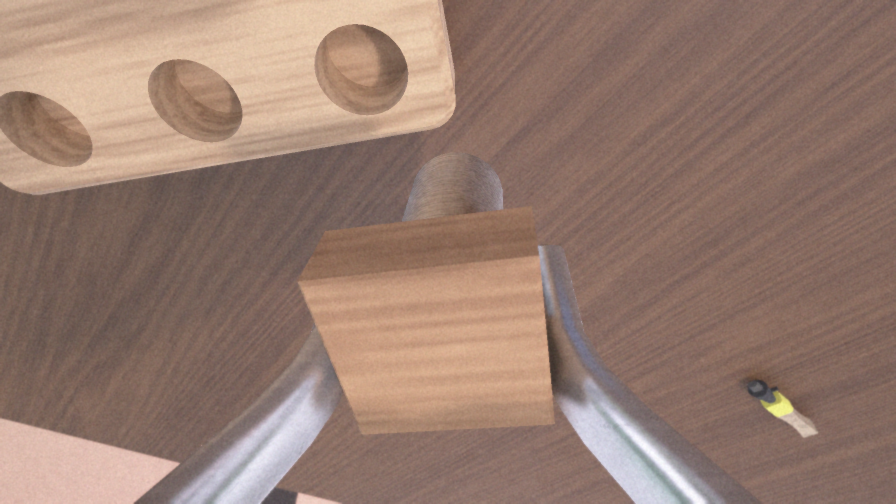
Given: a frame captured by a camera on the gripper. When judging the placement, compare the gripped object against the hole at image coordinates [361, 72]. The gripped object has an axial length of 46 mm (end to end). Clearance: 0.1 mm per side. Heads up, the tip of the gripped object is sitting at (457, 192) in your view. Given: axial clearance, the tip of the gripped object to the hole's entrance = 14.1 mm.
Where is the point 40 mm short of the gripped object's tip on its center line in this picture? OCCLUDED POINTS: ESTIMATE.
(440, 326)
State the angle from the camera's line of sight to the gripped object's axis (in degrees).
26°
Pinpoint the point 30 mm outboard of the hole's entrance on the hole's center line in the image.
(336, 158)
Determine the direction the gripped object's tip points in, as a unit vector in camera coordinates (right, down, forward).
[0.07, -0.54, 0.84]
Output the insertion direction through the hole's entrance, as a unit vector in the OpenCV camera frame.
[0.00, -0.70, 0.72]
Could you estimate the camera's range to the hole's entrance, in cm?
10.3 cm
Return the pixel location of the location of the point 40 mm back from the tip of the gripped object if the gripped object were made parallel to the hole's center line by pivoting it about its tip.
(461, 364)
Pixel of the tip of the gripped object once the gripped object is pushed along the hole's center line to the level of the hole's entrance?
(456, 154)
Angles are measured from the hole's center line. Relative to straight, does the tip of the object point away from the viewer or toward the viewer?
away
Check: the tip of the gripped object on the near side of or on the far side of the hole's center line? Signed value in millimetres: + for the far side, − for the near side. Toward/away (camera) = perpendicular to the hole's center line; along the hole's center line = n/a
15.6
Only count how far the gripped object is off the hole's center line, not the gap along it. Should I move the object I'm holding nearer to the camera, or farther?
I should move it nearer.
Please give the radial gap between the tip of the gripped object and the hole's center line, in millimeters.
26.4 mm
